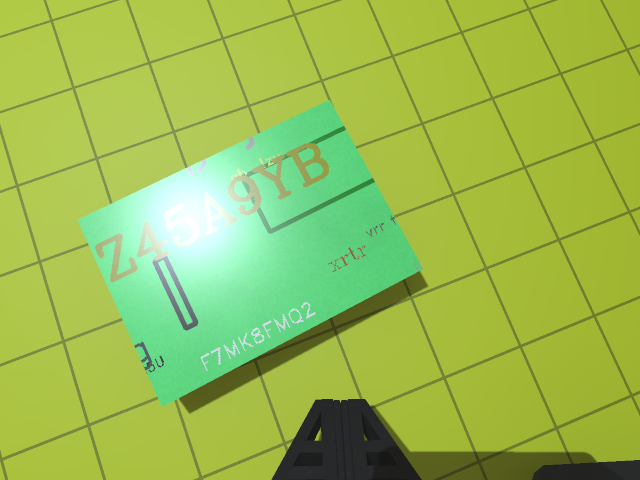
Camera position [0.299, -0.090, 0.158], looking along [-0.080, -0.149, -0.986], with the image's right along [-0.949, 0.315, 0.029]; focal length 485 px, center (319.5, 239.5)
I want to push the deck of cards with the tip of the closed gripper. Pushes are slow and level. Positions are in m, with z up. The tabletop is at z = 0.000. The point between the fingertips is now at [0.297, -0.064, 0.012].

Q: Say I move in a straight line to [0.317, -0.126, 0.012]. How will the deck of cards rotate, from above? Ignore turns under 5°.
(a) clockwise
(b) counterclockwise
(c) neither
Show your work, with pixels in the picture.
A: The push goes from [339, 406] to [211, 224].
In the picture, it goes mostly up.
The center of mass is at [253, 248].
The push's line passes left of the center of mass.
Pushing up, left of the center of mass, turns it clockwise.
Answer: a

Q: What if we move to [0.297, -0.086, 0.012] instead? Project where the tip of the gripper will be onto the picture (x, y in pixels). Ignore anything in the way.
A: [315, 332]

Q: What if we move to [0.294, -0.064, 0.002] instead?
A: [345, 397]
